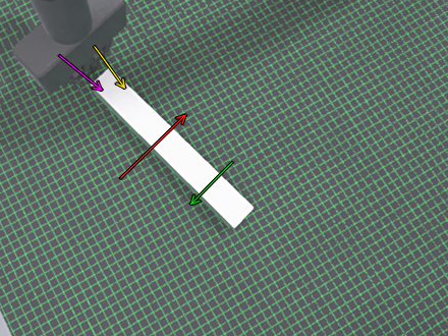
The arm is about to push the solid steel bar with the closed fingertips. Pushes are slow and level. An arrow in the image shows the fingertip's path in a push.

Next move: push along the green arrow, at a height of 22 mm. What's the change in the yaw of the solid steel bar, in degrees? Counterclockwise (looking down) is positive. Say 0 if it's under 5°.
-27
